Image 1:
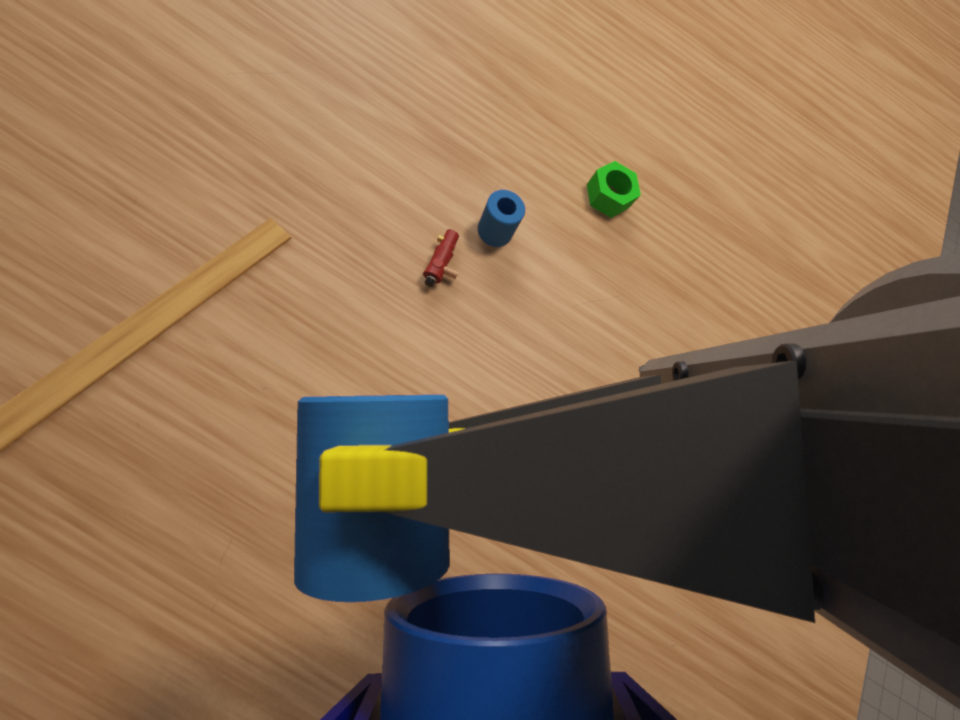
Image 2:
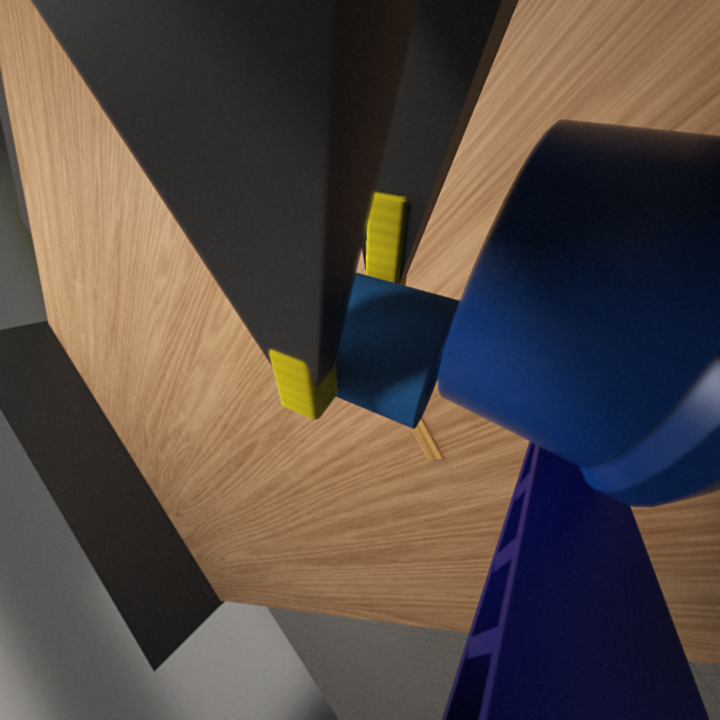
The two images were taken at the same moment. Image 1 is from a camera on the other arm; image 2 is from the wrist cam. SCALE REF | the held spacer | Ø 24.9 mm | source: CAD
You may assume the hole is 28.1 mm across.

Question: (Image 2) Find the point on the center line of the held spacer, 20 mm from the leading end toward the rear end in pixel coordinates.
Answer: (342, 333)
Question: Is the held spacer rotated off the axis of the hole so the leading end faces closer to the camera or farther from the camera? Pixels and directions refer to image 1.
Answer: farther
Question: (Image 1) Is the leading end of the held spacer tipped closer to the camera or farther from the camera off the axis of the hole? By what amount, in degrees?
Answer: farther, 8 degrees
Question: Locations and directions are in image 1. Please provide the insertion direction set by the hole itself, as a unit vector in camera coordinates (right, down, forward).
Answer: [0.01, 0.97, -0.23]
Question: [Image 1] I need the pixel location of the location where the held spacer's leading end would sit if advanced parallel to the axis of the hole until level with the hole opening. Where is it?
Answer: (373, 600)
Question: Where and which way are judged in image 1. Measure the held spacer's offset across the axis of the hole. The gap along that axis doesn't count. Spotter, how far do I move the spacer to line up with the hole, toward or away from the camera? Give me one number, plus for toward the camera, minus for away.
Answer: +2.7 mm
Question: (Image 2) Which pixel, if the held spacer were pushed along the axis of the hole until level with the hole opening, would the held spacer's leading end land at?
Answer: (462, 377)
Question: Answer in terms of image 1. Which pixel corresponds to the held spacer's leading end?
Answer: (375, 567)
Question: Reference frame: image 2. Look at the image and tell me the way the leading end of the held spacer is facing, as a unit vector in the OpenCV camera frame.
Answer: [0.89, 0.33, -0.31]
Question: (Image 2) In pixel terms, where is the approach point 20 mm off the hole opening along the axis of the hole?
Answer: (374, 240)
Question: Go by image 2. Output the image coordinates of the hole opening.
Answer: (497, 280)
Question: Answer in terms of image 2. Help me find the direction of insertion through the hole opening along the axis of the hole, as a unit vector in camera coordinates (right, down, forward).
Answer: [0.82, 0.41, -0.40]
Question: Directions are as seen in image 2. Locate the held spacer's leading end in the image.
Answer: (437, 366)
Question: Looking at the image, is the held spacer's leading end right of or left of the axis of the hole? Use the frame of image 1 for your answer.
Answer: left
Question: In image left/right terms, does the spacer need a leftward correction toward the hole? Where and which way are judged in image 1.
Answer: No
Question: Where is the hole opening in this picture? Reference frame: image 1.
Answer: (494, 599)
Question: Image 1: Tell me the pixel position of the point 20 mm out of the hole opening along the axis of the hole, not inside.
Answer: (493, 472)
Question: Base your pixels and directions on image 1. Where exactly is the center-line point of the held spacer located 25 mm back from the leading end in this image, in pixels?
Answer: (375, 415)
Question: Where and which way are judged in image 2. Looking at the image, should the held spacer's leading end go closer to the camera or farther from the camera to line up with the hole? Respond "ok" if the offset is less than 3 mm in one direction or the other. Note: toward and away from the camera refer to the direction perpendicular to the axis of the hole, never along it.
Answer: closer
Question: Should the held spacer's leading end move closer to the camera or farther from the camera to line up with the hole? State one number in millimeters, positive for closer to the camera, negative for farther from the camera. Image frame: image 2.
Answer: 12.2
